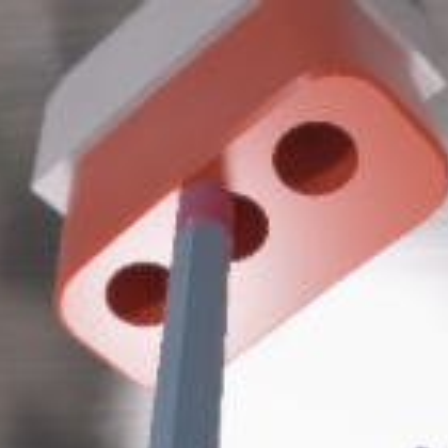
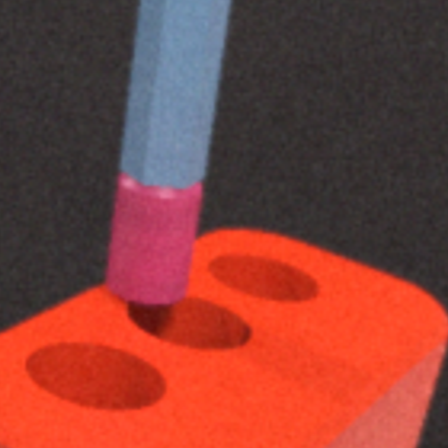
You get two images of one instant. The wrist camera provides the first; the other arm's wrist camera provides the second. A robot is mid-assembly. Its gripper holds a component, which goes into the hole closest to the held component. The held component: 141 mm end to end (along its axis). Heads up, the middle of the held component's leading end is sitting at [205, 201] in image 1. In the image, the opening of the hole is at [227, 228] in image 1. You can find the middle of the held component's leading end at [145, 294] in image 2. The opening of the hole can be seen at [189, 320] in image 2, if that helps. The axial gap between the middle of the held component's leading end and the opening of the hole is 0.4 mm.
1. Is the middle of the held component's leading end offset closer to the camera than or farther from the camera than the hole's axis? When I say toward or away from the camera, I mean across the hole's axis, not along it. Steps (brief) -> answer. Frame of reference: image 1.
Image 1: leading end at [205, 201], hole at [227, 228]
Image 2: leading end at [145, 294], hole at [189, 320]
Let g be the gap along the axis, d the offset away from image 1's camera, and s the offset to the right in image 1
s ≈ -3.1 mm
In image 1 it looks -4.6 mm out along the axis: 0.49 g + 0.87 d + 0.01 s = -4.6
In image 2 it looks 1.7 mm out along the axis: 0.92 g - 0.35 d + 0.18 s = 1.7
Solving: g = 0.4 mm, d = -5.5 mm
Answer: closer

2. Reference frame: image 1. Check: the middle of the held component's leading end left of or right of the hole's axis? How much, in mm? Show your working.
Leading end at [205, 201], hole at [227, 228]
Gap along the axis ≈ 0.4 mm
Pushed straight in, it lands at [205, 200]
Its miss has a component of 19.2 px left
Scale that way ≈ 6.16 px/mm
Offset = 19.2 / 6.16 = 3.1 mm
Answer: left, 3.1 mm

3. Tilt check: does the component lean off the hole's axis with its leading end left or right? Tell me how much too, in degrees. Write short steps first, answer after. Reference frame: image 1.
Leading end at [205, 201]
50 mm back along its center line: [190, 380]
If it were straight, that would be at [216, 381]
The difference has a component of 26.1 px left
At about 7.7 px/mm, that's 26.1 / 7.7 = 3.4 mm
Its tail end leans asin(3.4 / 50) = 4° that way, so its leading end points right
Answer: right, 4°

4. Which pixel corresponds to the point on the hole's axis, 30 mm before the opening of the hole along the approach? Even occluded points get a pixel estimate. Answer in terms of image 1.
[235, 327]

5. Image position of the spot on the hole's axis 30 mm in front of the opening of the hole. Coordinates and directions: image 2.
[249, 50]

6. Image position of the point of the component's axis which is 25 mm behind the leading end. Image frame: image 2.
[175, 74]

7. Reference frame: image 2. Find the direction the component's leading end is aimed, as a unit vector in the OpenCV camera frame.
[-0.13, 0.91, 0.40]

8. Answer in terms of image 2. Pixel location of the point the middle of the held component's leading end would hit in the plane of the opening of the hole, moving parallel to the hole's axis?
[145, 298]
